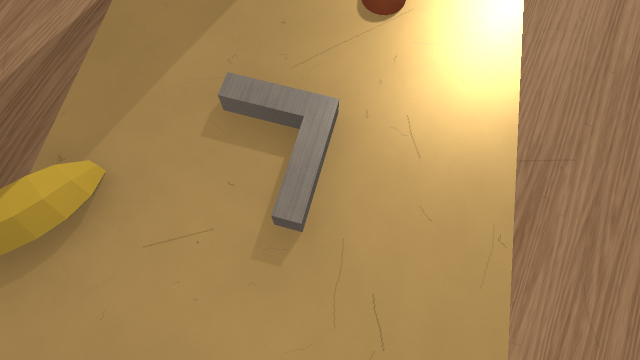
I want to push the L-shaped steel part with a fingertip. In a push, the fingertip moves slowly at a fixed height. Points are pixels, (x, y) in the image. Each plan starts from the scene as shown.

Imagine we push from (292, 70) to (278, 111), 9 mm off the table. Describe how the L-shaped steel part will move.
It slides, and turns counterclockwise by about 10° (seen from above).

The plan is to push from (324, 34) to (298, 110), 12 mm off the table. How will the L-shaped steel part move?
It slides along with almost no turn.

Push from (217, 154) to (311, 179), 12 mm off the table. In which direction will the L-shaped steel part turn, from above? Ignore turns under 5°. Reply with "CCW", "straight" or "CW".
CCW
